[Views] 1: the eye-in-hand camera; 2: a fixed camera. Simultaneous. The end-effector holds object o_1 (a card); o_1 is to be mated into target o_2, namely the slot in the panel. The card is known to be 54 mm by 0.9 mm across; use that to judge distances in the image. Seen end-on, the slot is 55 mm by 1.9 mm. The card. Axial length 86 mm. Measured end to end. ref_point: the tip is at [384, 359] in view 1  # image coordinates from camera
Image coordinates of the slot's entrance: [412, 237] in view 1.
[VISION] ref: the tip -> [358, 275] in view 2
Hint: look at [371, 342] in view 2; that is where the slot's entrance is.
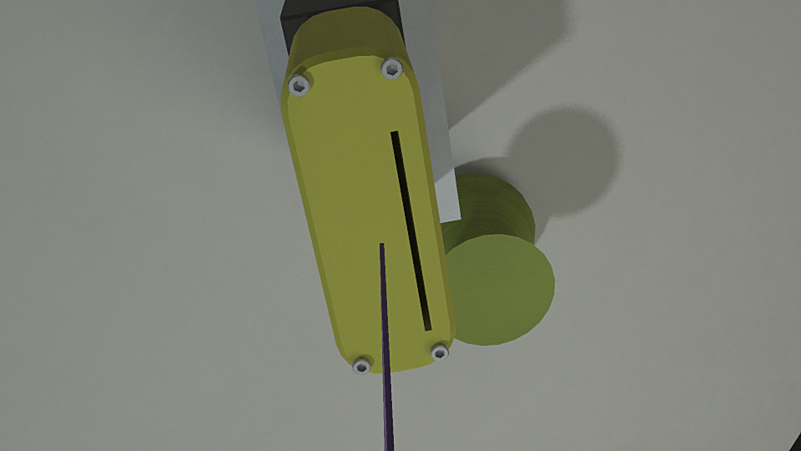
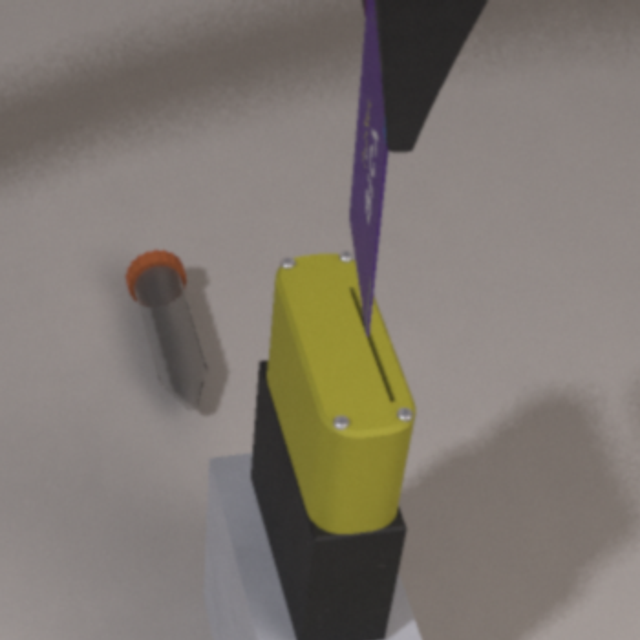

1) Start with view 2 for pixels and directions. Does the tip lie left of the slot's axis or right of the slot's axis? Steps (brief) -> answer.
Tip at [358, 275], slot at [371, 342]
Gap along the axis ≈ 36.6 mm
Pushed straight in, it lands at [346, 362]
Its miss has a component of 21.7 px left
Scale that way ≈ 3.07 px/mm
Offset = 21.7 / 3.07 = 7.1 mm
Final answer: Left
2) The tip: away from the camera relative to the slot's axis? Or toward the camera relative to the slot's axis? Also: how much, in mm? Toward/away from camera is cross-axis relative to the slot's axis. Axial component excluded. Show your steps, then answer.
View 2: tip at [358, 275], slot at [371, 342]
View 1: tip at [384, 359], slot at [412, 237]
Let g be the gap along the axis, d the offset away from view 2's camera, and s the offset to the right in view 2
s ≈ -7.1 mm
In view 2 it looks 19.5 mm out along the axis: 0.74 g + 0.67 d + 0.01 s = 19.5
In view 1 it looks 23.5 mm out along the axis: 0.45 g - 0.83 d + 0.32 s = 23.5
Solving: g = 36.6 mm, d = -11.2 mm
Final answer: 11.2 mm toward
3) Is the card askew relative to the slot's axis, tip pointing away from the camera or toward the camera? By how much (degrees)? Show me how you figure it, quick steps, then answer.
If it were straight, the card would be seen about 50° from end-on
It's seen about 49° from end-on
Its tail end leans 50 - 49 = 1° toward the camera, so its tip points away from the camera
Final answer: 1° away
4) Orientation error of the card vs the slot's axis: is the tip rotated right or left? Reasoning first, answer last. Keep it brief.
Tip at [358, 275]
50 mm back along its center line: [371, 136]
If it were straight, that would be at [377, 135]
The difference has a component of 5.9 px left
At about 3.58 px/mm, that's 5.9 / 3.58 = 1.6 mm
Its tail end leans asin(1.6 / 50) = 2° that way, so its tip points right
Final answer: Right
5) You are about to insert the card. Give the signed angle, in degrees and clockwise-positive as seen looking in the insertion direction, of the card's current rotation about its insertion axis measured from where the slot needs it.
+9°
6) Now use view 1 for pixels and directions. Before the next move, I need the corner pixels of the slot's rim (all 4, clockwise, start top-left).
[390, 134], [398, 132], [431, 328], [424, 329]
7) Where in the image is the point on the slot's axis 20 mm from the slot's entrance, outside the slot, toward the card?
[420, 277]
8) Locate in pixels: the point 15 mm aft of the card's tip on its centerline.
[386, 406]
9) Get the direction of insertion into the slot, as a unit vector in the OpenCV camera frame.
[-0.08, -0.43, 0.90]
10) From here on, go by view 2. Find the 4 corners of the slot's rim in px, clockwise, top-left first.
[349, 288], [354, 287], [395, 400], [390, 400]
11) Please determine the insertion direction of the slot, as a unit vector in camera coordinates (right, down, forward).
[-0.02, 0.58, 0.81]
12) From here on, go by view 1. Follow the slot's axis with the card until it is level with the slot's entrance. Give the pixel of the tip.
[375, 272]
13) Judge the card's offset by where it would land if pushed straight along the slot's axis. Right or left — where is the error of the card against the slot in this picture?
Left
